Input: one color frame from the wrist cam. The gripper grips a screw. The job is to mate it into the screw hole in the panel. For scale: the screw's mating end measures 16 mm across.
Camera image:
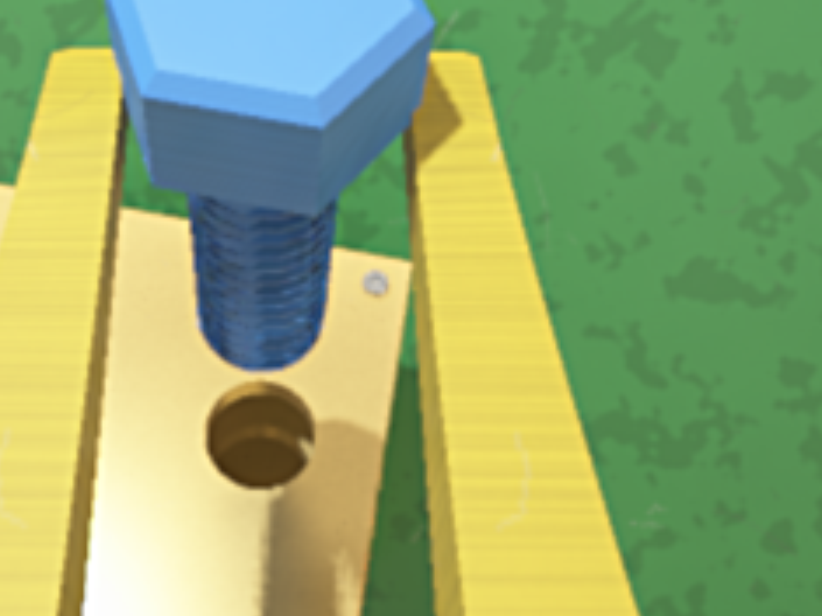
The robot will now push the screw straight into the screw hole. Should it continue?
Yes. It's lined up and straight, so slide it straight in.
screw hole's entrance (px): x=260, y=433
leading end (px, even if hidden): x=261, y=315
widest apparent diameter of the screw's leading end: 118 px
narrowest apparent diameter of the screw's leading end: 107 px
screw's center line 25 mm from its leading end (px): x=262, y=204
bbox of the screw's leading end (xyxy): [202, 264, 320, 371]
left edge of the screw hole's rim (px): x=203, y=433
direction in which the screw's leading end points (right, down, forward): [-0.02, 0.63, 0.77]
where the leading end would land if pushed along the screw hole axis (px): x=260, y=433
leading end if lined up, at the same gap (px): x=261, y=315
